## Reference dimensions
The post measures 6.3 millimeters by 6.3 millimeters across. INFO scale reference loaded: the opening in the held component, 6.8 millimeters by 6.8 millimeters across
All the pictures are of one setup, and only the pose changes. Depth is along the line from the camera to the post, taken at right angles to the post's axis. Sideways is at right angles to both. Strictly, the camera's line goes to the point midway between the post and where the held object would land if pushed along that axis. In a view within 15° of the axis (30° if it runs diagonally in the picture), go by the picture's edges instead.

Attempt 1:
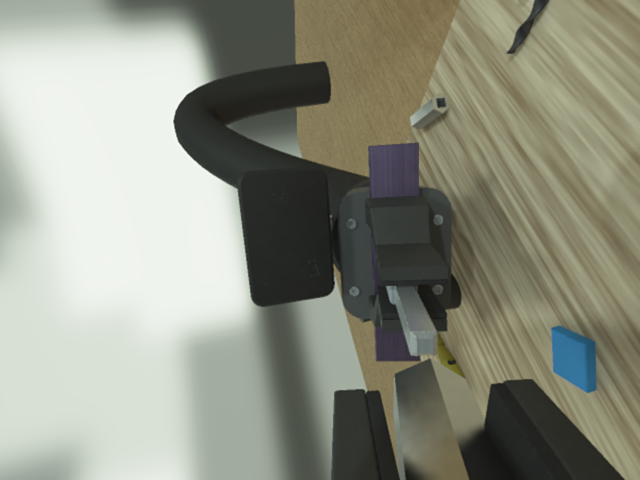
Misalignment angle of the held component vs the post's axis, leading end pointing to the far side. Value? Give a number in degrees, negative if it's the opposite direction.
2

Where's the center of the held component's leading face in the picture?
(428, 393)

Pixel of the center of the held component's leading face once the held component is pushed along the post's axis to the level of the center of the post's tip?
(413, 347)

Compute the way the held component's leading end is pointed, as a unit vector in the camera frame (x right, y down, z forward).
[0.14, -0.16, 0.98]

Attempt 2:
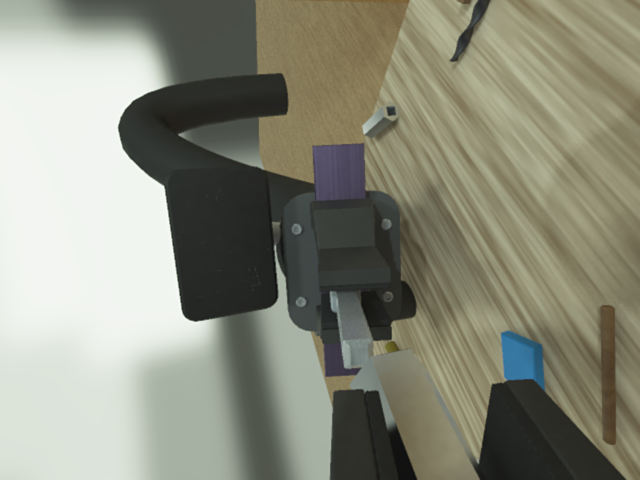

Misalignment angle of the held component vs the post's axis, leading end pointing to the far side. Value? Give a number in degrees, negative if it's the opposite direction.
-24

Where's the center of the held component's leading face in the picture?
(388, 374)

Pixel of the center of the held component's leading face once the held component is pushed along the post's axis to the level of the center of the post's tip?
(380, 354)

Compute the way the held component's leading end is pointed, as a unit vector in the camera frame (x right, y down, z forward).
[-0.20, -0.50, 0.85]

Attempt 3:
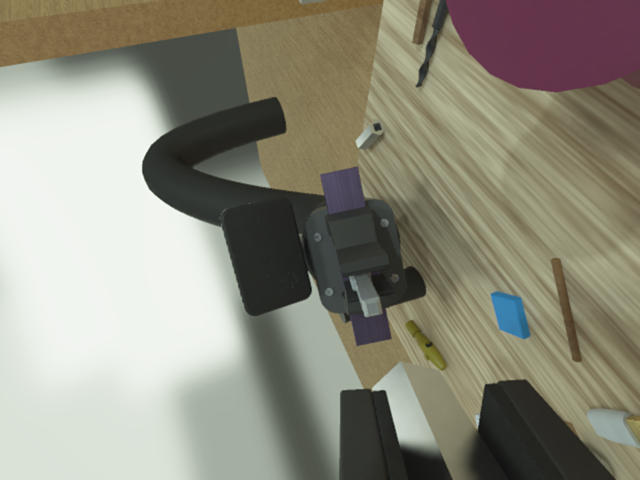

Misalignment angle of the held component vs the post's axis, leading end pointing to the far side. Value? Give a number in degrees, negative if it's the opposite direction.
0

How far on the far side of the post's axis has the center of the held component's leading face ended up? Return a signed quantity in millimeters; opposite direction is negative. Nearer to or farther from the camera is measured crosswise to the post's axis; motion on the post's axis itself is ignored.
-2

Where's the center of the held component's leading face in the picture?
(409, 395)

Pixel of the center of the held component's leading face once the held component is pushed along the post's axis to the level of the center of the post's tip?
(371, 301)

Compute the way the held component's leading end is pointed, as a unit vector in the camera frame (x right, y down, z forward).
[0.00, -0.13, 0.99]

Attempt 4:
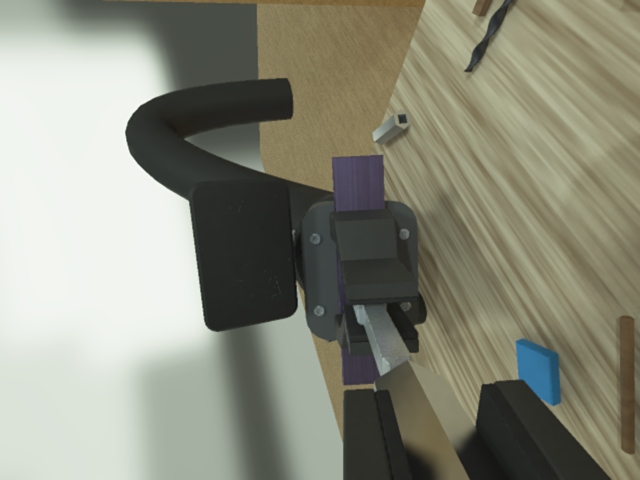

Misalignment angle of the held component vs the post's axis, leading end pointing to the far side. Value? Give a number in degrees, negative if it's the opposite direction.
0

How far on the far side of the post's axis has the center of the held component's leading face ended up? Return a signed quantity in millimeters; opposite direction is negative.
0

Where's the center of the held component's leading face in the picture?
(408, 395)

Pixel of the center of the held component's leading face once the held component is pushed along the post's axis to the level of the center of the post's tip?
(398, 373)

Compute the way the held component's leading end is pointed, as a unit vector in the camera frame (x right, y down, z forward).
[-0.02, -0.14, 0.99]
